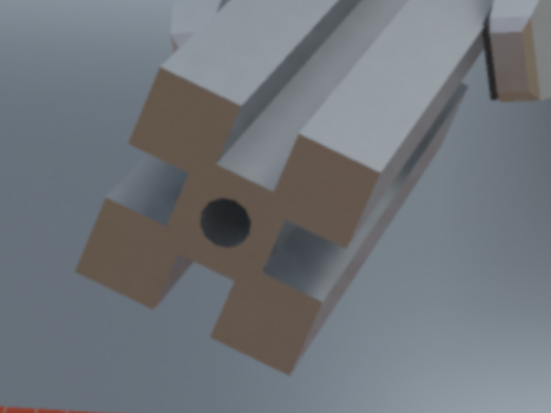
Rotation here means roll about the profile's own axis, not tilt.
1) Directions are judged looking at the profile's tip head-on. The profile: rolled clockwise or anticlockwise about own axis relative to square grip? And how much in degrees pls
clockwise, 29.3 degrees
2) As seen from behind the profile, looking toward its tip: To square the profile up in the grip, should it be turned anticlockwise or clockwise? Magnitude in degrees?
clockwise, 29.3 degrees
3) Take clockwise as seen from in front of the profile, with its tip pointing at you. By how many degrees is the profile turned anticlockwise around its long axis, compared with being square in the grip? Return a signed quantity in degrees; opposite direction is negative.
-29.3
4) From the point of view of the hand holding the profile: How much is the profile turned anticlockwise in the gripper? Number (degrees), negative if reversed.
29.3
